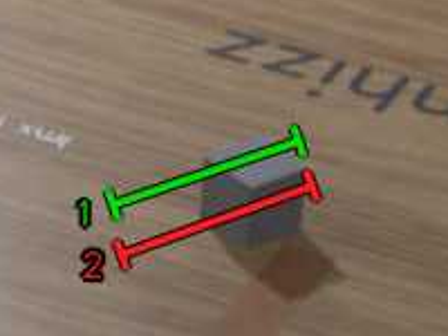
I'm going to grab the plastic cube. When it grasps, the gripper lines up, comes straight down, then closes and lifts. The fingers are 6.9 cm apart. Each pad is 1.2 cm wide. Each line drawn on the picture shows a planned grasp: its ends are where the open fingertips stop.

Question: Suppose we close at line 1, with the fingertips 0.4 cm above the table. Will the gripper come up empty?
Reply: Yes.
